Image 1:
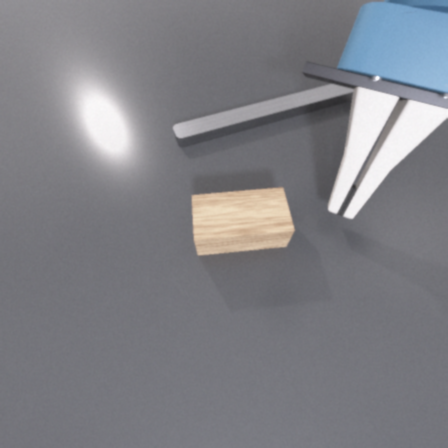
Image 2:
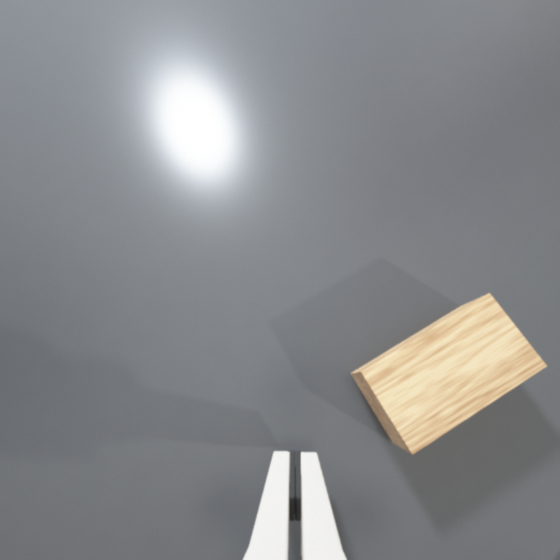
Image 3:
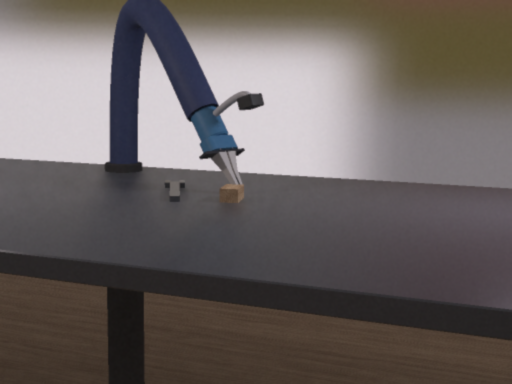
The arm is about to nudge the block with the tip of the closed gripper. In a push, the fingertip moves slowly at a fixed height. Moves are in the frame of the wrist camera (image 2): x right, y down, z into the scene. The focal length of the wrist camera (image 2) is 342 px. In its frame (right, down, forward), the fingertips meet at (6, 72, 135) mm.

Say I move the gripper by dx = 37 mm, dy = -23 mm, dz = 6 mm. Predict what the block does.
It slides along with almost no turn.

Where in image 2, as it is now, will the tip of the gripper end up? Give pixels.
(384, 396)

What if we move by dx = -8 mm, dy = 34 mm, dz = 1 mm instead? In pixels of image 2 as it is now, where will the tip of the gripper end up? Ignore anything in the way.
(275, 546)

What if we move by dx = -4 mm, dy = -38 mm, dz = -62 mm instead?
(288, 437)

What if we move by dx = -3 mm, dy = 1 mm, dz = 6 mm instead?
(286, 456)

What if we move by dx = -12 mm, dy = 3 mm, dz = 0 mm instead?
(264, 469)
